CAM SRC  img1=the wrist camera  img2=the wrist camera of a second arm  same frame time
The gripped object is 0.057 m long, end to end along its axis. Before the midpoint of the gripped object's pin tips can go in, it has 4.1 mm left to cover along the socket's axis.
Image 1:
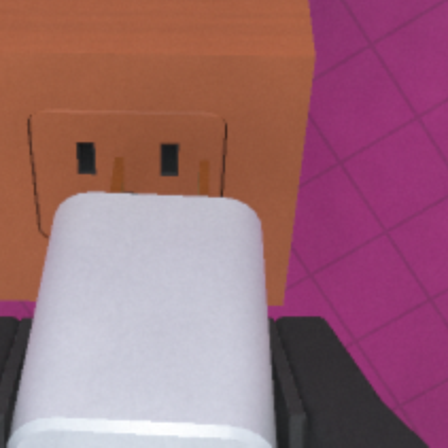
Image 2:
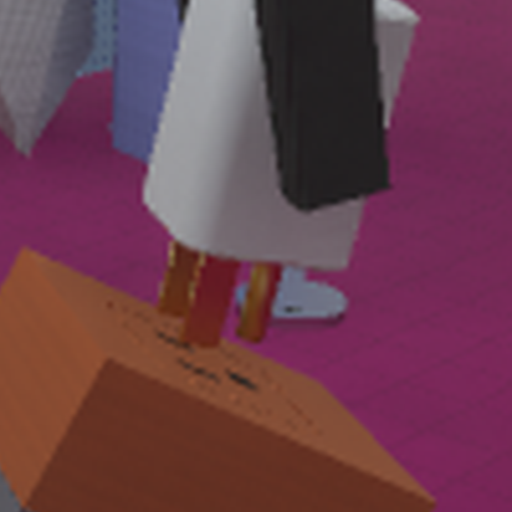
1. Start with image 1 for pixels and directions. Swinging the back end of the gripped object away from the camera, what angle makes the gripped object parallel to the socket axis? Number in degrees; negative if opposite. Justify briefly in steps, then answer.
If it were straight, the gripped object would be seen about 53° from end-on
It's seen about 36° from end-on
Its back end leans 53 - 36 = 17° closer to the camera, so its leading end points farther from the camera
So: 17
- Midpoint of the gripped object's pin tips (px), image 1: (161, 203)
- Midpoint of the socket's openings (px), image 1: (128, 180)
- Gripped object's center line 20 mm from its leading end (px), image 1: (155, 291)
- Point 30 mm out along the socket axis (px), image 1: (120, 358)
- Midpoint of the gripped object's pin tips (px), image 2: (215, 334)
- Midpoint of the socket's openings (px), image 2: (212, 367)
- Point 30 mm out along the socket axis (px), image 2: (307, 202)
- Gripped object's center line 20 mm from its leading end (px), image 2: (246, 216)
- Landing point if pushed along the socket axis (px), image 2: (202, 356)
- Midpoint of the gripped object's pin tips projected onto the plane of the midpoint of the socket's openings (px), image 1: (161, 181)
